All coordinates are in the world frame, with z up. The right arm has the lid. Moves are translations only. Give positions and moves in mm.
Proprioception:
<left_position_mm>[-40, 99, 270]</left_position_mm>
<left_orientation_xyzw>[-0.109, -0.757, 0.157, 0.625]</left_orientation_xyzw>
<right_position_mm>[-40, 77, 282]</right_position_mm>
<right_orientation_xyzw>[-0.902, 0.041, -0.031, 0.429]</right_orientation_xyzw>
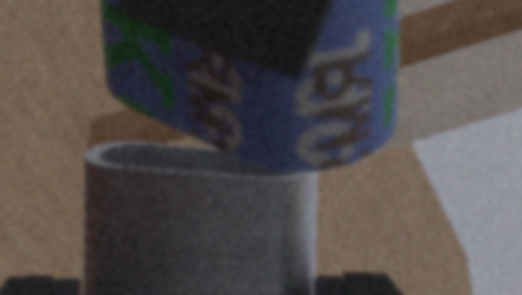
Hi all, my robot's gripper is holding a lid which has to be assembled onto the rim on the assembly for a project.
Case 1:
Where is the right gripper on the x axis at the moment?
-40 mm

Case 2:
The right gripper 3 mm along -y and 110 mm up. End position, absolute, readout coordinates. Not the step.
[-40, 74, 392]
